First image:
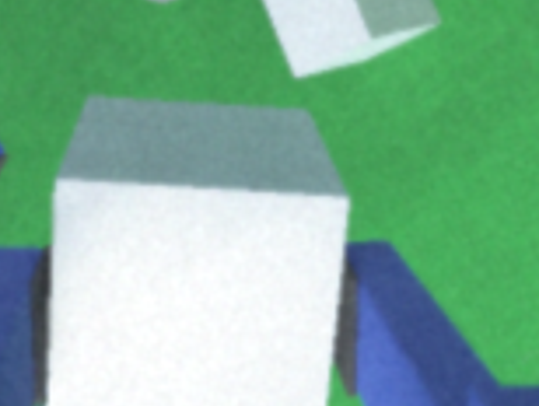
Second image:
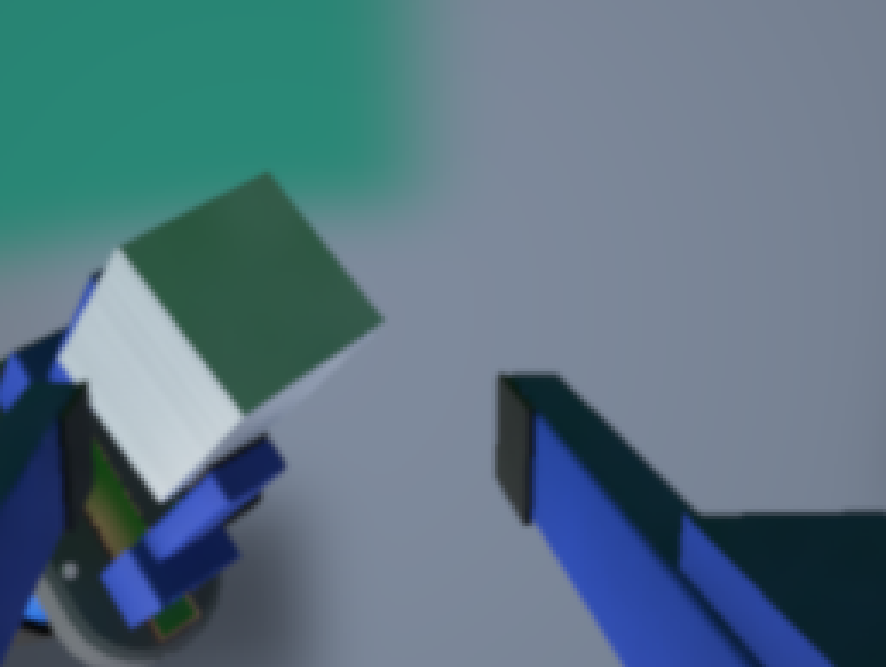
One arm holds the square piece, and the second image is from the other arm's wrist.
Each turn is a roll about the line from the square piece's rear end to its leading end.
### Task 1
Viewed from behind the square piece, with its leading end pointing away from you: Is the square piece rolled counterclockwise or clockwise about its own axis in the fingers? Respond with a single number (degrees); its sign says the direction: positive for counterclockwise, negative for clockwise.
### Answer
-4.4
